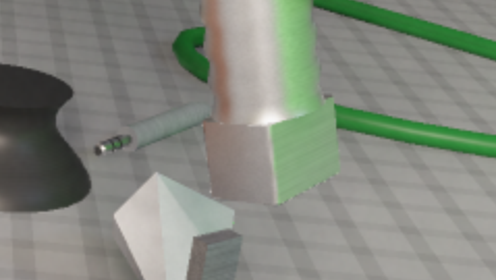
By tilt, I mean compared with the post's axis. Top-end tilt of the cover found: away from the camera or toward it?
The top end is tilted 2° away from the camera.

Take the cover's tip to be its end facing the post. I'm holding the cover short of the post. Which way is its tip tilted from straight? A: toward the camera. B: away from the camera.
A

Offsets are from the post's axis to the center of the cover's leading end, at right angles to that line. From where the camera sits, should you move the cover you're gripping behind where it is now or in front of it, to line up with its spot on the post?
In front

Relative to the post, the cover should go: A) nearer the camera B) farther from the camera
A

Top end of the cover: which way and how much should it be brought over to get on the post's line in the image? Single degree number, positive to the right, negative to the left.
17°

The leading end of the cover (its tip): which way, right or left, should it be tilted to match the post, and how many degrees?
Left, 17°

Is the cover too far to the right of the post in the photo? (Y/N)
Y

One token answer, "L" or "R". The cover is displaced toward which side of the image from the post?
R

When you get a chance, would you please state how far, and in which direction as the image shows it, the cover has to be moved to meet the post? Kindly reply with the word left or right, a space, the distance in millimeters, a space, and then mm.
left 7.8 mm
